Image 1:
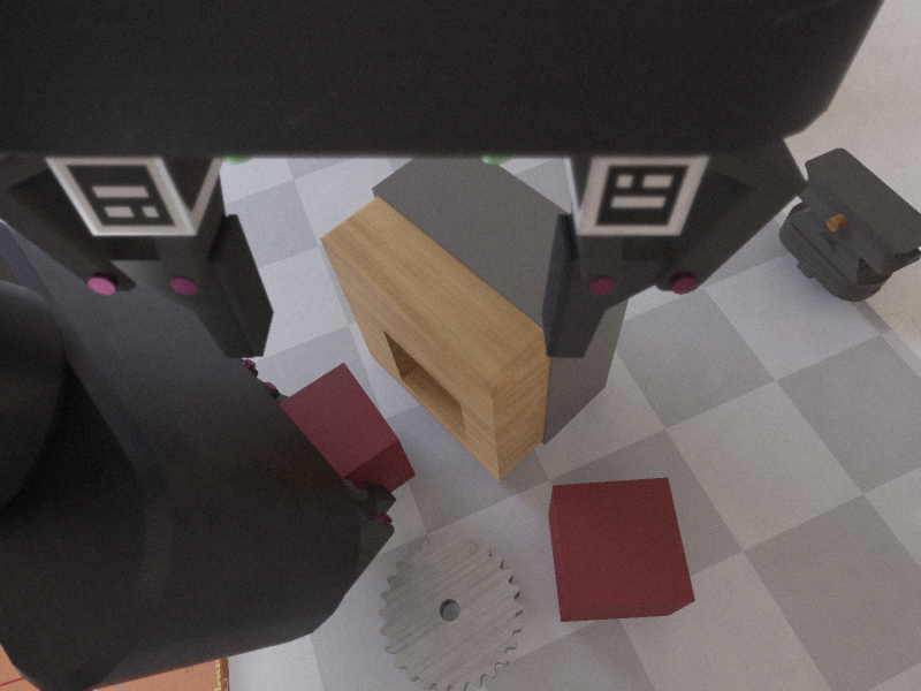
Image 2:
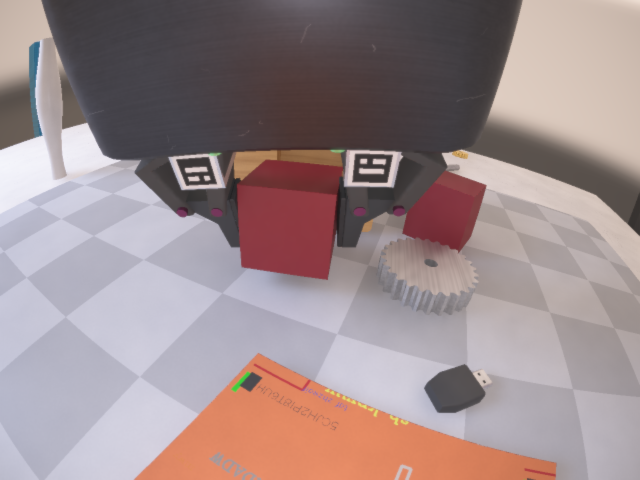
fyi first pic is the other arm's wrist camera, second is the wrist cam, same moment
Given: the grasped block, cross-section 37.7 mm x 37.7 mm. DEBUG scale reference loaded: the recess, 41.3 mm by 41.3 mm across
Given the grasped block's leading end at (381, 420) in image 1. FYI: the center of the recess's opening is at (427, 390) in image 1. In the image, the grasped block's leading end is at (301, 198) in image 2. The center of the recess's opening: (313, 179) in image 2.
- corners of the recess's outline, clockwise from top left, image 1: (382, 329), (460, 402), (469, 446), (401, 380)
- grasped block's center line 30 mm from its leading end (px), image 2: (288, 224)
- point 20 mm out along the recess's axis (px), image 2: (312, 192)
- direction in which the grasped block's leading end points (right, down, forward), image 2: [0.13, -0.48, 0.87]
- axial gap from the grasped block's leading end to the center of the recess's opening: 20.0 mm
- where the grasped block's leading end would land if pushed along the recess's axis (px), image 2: (303, 185)
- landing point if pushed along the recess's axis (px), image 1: (420, 386)

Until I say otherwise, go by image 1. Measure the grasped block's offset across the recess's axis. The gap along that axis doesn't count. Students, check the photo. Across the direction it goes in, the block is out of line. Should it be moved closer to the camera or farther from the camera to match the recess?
Closer

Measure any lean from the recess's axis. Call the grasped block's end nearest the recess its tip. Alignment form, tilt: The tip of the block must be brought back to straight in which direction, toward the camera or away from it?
The tip must be brought back 3° away from the camera.

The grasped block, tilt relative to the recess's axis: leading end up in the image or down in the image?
down

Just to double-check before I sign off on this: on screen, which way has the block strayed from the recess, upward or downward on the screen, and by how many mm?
Upward, 2.9 mm

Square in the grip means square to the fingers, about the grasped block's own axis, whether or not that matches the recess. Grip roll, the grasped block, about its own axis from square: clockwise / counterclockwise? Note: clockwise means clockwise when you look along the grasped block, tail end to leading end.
clockwise

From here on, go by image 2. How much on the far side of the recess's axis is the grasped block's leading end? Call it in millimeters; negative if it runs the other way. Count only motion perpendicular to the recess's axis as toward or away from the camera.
4.0

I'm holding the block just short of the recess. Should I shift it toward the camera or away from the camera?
I should shift it toward the camera.
